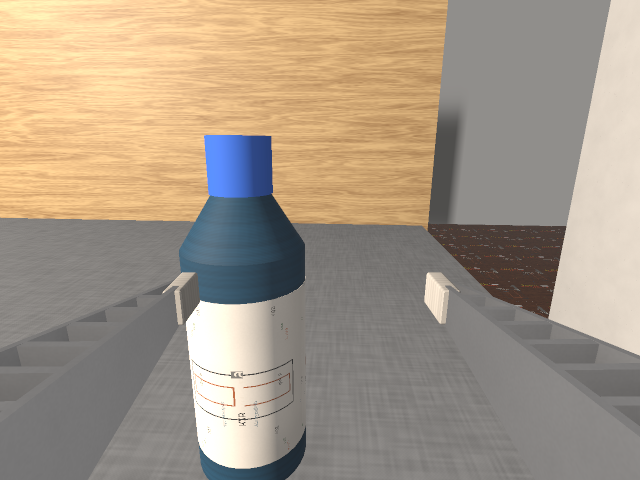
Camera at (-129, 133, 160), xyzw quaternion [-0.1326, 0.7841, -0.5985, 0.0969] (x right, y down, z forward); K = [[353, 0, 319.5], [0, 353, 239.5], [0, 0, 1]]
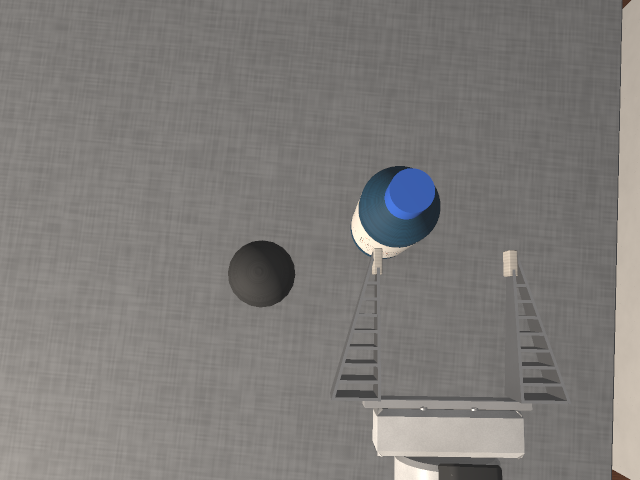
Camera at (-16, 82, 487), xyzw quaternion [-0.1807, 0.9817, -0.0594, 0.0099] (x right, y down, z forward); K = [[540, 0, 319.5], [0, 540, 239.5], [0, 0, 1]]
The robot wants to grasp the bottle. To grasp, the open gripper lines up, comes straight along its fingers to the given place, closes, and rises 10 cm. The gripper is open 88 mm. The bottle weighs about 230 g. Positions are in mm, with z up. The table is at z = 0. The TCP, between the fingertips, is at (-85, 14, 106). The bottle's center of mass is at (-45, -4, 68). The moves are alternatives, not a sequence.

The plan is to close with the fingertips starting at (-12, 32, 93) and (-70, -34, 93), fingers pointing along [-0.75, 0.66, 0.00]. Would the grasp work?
Yes.

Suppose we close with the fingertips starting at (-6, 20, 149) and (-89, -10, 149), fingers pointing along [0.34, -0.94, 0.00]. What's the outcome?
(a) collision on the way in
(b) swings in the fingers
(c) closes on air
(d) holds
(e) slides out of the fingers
e

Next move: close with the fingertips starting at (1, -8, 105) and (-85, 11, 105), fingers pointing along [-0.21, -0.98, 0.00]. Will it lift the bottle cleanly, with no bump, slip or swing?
Yes.

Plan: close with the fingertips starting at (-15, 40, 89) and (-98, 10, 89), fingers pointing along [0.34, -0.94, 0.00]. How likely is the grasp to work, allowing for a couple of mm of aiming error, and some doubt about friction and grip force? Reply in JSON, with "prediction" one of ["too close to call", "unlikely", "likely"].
{"prediction": "unlikely"}
